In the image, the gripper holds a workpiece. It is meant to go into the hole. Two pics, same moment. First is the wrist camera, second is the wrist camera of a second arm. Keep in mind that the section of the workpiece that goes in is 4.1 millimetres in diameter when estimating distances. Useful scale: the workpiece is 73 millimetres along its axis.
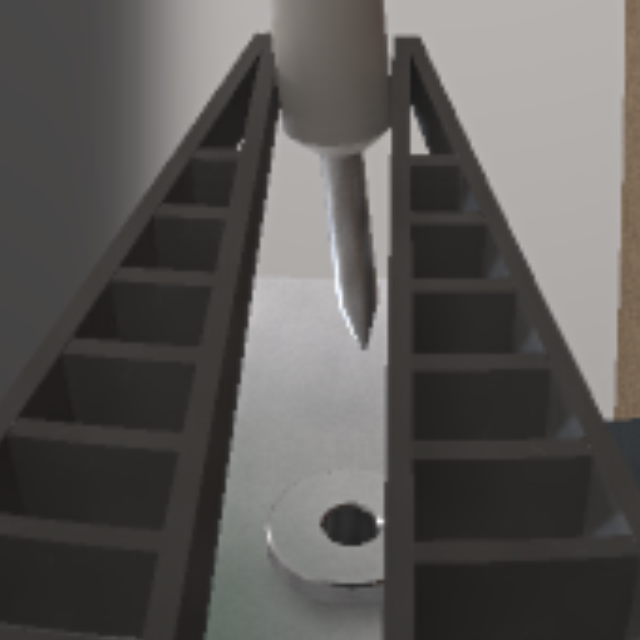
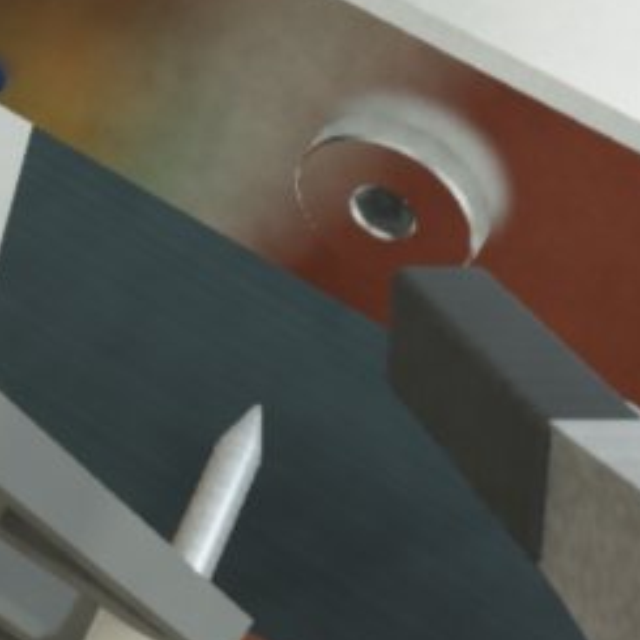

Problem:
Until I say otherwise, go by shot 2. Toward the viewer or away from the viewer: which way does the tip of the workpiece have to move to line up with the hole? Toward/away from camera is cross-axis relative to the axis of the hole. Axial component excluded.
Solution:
Toward
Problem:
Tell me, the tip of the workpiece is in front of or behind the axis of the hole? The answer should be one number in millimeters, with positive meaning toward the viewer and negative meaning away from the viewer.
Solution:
-1.7
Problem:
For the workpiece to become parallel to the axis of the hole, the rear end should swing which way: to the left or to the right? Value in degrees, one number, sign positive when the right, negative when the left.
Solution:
-8
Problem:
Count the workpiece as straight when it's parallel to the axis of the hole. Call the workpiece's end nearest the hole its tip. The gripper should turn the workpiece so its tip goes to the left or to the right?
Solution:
So the tip goes to the right.
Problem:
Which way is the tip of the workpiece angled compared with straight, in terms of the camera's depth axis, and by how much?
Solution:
Away from the camera, 6°
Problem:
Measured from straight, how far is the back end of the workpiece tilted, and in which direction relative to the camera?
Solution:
6°, toward the camera
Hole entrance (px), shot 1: (351, 524)
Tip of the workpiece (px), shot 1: (363, 348)
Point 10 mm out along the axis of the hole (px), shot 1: (349, 467)
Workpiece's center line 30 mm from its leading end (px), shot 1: (334, 86)
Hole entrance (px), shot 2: (382, 213)
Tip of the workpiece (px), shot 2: (258, 406)
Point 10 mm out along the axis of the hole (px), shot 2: (340, 275)
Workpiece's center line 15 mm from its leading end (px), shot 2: (208, 521)
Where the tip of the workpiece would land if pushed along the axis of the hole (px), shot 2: (381, 225)
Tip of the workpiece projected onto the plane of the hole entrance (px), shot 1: (367, 521)
